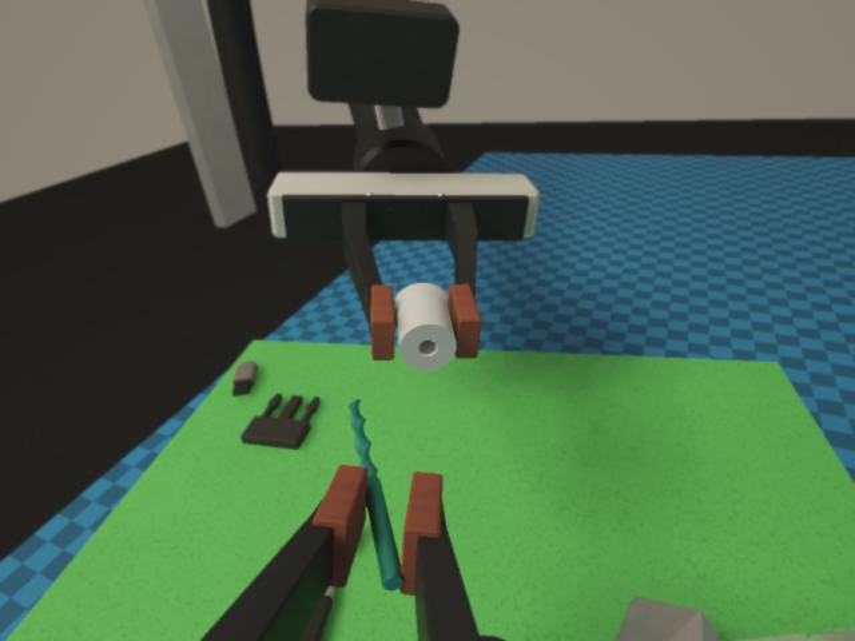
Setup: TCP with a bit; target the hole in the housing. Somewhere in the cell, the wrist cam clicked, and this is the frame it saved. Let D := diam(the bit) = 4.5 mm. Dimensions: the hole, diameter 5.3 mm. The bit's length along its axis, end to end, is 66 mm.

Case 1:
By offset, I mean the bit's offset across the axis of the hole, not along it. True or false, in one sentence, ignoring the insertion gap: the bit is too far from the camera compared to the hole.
True, it is too far from the camera.
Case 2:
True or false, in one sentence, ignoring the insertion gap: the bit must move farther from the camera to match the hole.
False, it must not move farther from the camera.
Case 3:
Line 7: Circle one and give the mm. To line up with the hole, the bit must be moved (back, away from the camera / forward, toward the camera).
Forward, toward the camera, 18.2 mm
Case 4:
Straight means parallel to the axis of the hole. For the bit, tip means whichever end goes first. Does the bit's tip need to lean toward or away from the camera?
It needs to lean toward the camera.
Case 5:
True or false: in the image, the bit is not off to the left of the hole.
False
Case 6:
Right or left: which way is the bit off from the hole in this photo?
It's off to the left.
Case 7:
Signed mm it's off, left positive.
23.2 mm
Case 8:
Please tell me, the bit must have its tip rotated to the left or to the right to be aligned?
To the right.
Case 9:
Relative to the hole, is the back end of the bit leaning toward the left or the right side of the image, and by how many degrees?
Toward the right side, 9 degrees
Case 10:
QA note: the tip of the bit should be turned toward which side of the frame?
Right
